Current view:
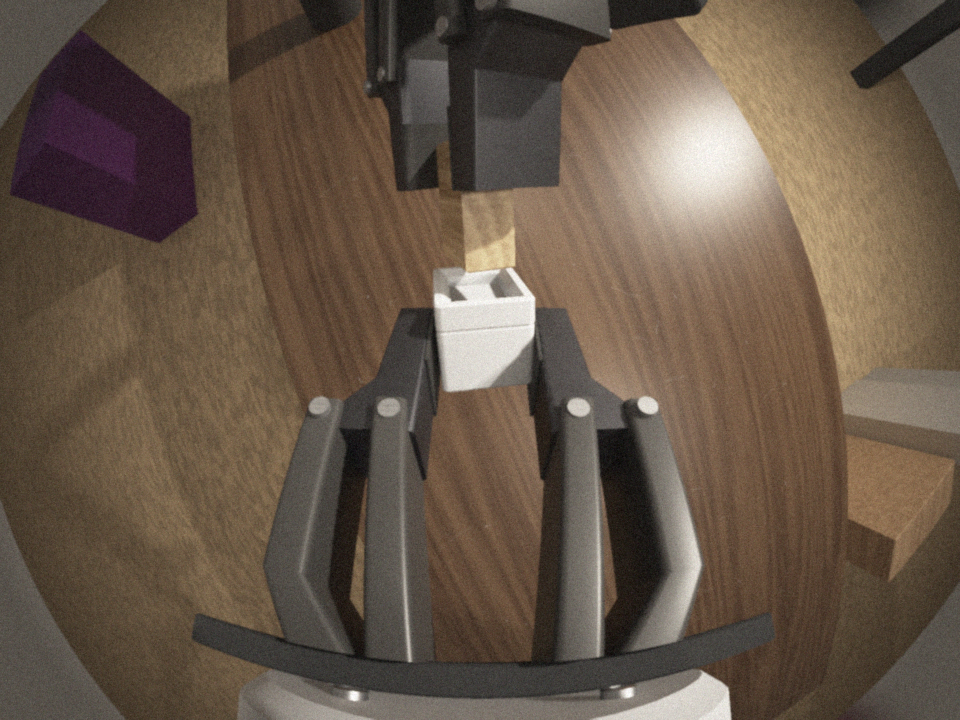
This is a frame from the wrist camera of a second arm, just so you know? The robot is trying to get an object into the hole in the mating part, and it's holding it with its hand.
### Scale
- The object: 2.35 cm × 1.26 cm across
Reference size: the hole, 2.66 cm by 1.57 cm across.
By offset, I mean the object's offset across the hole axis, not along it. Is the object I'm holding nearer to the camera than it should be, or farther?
It's farther than it should be.
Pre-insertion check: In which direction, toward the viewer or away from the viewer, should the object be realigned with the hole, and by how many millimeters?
Toward the viewer, 1 mm
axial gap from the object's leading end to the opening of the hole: 5 mm
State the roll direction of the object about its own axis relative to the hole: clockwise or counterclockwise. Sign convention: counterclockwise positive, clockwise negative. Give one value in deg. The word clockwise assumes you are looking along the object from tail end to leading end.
12
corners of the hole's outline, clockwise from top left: x=446, y=270, x=497, y=267, x=515, y=294, x=450, y=299
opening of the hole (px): x=477, y=281
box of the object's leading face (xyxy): [446, 251, 511, 273]
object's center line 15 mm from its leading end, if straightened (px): x=474, y=206
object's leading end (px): x=476, y=261
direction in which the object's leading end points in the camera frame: [0.05, 0.88, 0.46]
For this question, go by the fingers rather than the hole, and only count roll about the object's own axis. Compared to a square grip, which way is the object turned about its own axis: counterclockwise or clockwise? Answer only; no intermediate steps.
clockwise
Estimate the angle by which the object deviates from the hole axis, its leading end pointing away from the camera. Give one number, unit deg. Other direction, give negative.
-1
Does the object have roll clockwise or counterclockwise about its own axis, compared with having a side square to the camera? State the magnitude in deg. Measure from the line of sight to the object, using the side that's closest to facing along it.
counterclockwise, 17 deg
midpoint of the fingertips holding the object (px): x=467, y=186
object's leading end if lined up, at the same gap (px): x=476, y=262
